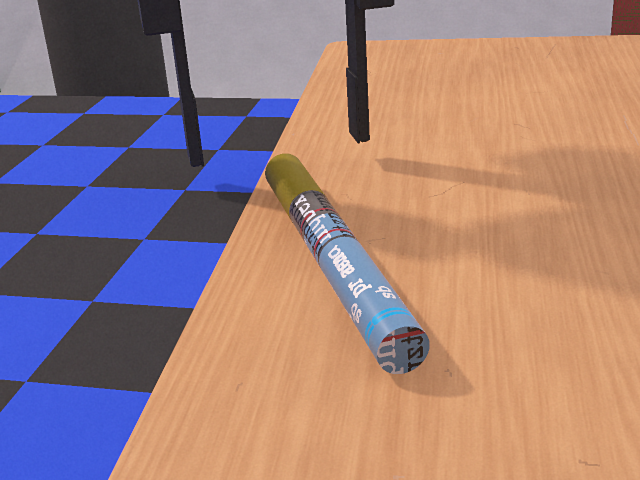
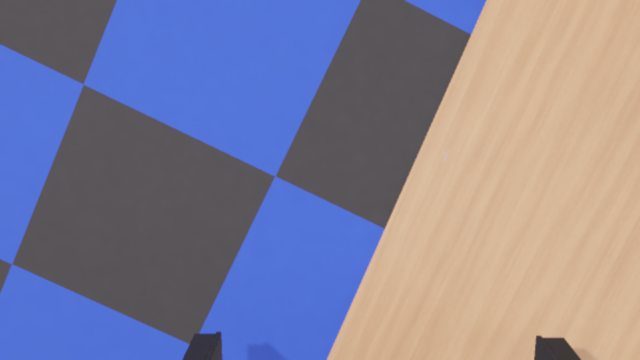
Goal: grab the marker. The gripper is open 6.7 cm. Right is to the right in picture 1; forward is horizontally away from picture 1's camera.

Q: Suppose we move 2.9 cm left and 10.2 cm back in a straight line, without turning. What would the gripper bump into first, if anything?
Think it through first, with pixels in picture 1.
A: Path of the gripper's tip: (278, 149) to (181, 267)
Height above the table: 1.1 cm to 1.1 cm
After 5.4 cm, a finger hits the marker at (324, 194).
Answer: The marker
